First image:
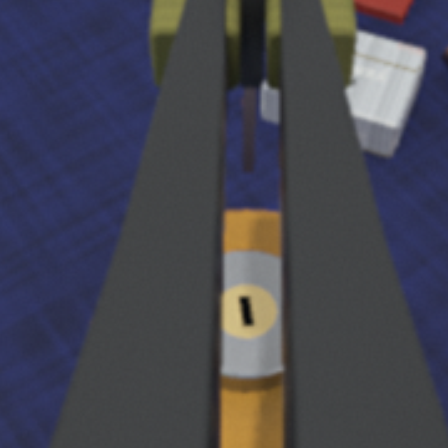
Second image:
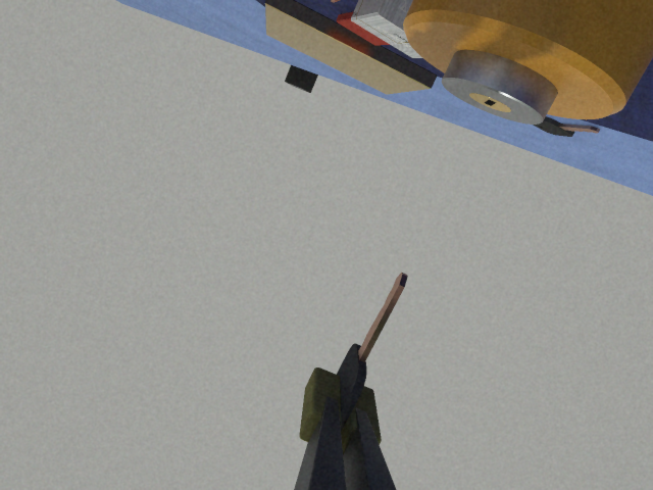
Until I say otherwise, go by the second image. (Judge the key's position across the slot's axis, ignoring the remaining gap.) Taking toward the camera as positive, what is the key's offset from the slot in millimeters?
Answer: 3 mm
